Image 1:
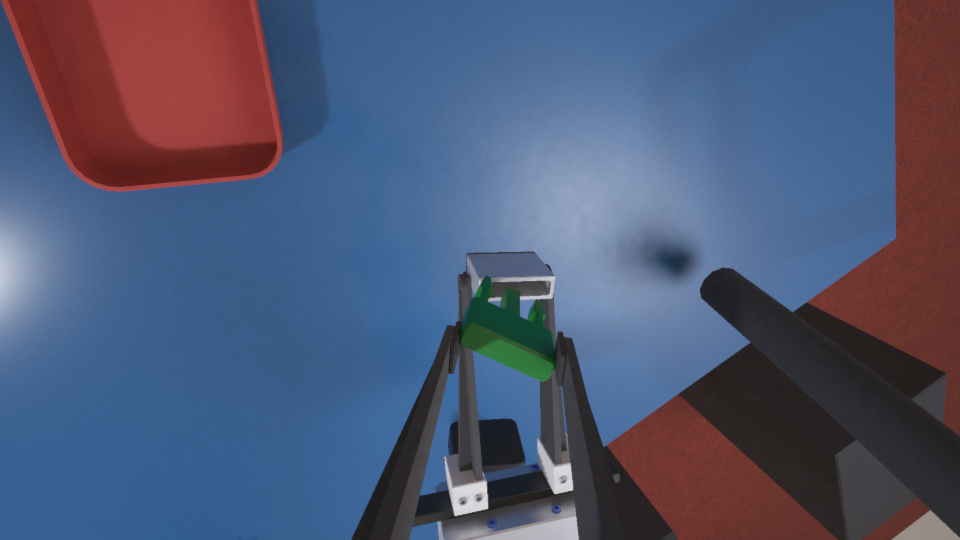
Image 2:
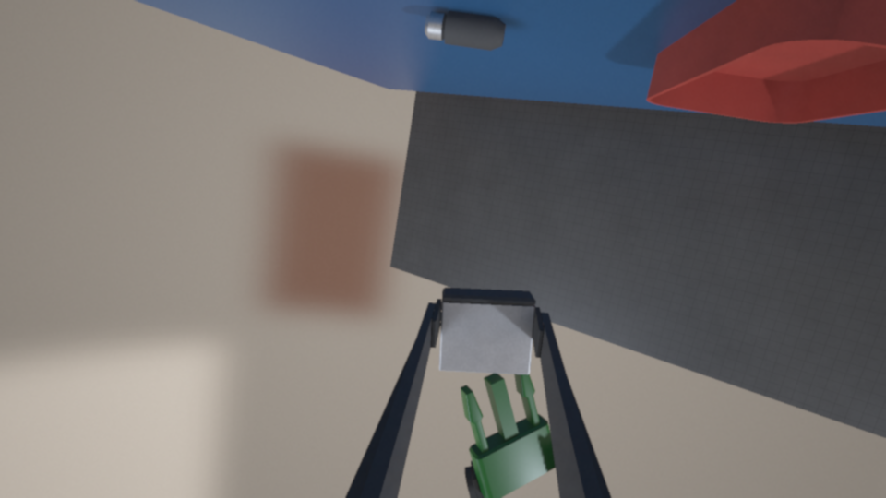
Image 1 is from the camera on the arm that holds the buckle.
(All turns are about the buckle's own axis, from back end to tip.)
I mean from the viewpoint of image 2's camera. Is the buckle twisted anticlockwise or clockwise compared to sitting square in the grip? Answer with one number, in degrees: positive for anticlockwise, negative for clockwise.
21
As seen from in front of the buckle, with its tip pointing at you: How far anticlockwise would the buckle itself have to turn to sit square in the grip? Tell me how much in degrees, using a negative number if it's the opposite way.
-21
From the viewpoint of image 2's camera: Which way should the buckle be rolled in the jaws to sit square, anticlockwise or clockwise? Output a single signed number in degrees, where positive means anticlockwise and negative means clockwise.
-21
